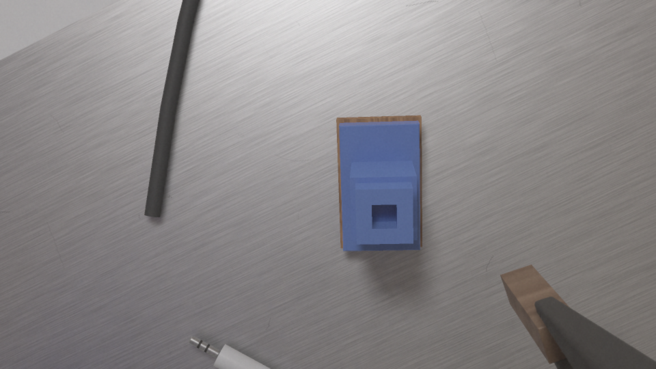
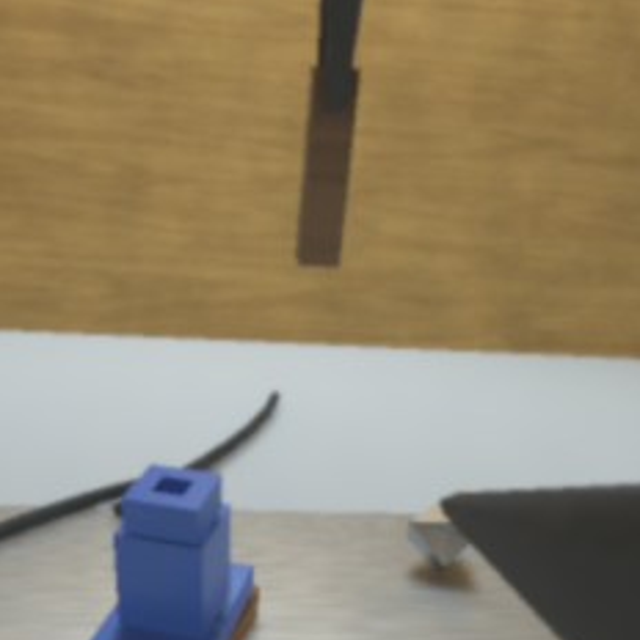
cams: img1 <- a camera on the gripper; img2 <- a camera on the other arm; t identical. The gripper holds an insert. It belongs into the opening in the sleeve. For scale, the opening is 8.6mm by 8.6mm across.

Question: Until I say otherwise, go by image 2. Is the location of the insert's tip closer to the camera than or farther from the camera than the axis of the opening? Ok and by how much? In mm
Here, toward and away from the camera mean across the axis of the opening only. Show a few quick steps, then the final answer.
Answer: Image 2: tip at x=316, y=262, opening at x=172, y=486
Image 1: tip at x=520, y=284, opening at x=384, y=216
Let g be the gap along the axis, d the offset away from image 2's camera, and s the offset to the right in image 2
s ≈ 31.8 mm
In image 2 it looks 45.7 mm out along the axis: 0.88 g + 0.47 d - 0.04 s = 45.7
In image 1 it looks 20.0 mm out along the axis: 0.28 g - 0.94 d - 0.2 s = 20.0
Solving: g = 59.0 mm, d = -10.5 mm
=> closer, 10.5 mm

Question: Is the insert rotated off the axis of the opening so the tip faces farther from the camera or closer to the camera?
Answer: closer

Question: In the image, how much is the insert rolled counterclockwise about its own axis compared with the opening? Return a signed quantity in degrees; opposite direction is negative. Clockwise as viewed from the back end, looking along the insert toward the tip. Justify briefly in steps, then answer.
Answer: Across its tip, its midline runs from x=296, y=261 to x=336, y=263
Matched to the opening, that would run from x=297, y=260 to x=336, y=265
So it's rolled about 18° counterclockwise
=> 18

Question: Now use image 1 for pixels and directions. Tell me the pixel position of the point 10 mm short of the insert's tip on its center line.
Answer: x=530, y=297

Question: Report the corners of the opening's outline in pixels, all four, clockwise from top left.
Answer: x=371, y=205, x=396, y=204, x=397, y=228, x=372, y=229

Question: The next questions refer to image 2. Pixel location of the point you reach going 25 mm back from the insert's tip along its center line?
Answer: x=329, y=132

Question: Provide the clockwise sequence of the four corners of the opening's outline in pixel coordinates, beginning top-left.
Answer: x=162, y=476, x=194, y=480, x=183, y=496, x=150, y=491

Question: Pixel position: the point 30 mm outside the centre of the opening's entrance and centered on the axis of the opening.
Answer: x=170, y=373

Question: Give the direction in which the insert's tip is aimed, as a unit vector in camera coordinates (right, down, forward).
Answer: [-0.05, 0.89, 0.44]

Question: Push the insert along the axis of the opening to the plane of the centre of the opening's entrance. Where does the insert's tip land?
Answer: x=302, y=509

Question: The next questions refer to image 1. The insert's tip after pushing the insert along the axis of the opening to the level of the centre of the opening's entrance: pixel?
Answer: x=483, y=219

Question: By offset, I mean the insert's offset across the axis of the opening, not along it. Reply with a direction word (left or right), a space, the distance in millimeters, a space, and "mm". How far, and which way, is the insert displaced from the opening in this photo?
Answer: right 31.5 mm

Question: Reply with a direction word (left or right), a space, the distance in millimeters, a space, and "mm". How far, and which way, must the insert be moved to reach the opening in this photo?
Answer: left 31.5 mm

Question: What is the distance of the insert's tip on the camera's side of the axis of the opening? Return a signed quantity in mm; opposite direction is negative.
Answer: -11.6

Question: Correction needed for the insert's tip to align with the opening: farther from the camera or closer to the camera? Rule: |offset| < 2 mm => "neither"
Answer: closer
